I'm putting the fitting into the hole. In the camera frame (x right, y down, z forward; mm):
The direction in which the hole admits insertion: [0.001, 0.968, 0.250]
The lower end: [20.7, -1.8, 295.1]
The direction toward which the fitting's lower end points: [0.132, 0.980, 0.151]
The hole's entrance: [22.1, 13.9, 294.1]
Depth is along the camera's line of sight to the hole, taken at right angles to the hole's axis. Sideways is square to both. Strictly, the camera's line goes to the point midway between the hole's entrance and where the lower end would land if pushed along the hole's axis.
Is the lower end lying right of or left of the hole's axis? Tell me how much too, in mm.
1.8 mm left
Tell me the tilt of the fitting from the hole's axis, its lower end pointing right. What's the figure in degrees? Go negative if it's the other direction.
8
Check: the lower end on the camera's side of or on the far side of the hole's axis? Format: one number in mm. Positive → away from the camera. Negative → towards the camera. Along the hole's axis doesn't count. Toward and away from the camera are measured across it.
4.8
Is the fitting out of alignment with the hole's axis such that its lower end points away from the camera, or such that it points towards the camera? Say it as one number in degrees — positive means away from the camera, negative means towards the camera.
-5
